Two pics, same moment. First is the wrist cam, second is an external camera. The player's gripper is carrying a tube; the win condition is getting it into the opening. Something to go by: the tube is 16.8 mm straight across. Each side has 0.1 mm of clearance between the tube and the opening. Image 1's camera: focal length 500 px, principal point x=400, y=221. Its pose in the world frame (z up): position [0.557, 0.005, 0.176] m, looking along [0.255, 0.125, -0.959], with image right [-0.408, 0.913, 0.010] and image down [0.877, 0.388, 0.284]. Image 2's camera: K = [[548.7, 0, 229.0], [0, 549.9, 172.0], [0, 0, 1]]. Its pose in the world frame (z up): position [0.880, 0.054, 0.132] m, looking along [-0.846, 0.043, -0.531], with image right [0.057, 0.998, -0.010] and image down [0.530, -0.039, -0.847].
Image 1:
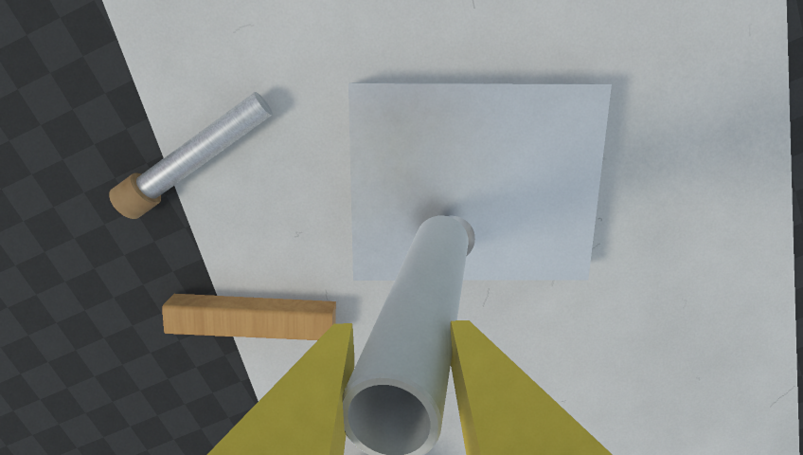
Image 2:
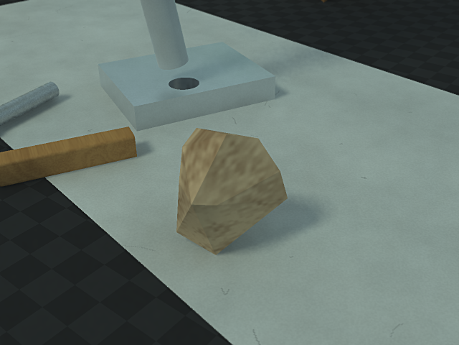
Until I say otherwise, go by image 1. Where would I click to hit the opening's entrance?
x=450, y=239

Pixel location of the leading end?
x=441, y=240

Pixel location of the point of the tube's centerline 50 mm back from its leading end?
x=419, y=315

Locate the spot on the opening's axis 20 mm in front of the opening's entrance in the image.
x=457, y=260

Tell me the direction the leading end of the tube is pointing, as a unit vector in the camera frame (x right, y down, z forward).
[0.18, -0.30, 0.94]

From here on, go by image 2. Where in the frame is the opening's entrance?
x=184, y=83

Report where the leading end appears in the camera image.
x=173, y=62

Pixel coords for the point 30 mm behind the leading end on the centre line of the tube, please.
x=159, y=8

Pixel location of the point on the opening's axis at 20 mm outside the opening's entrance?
x=181, y=47

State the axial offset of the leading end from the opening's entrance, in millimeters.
11.8 mm

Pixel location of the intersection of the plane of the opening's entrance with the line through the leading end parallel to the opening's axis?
x=174, y=82

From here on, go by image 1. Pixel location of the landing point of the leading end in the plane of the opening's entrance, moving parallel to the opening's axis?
x=438, y=229

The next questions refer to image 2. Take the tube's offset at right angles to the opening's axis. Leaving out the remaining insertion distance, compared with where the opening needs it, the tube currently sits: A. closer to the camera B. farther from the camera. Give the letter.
B

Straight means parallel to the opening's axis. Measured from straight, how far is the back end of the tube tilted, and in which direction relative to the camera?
5°, toward the camera

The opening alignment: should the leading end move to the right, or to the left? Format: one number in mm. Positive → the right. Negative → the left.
5.1

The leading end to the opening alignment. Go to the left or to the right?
right

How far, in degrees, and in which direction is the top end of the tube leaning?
10° to the left

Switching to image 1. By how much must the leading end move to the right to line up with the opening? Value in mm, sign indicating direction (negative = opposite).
2.8

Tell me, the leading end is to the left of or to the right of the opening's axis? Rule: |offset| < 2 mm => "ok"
left
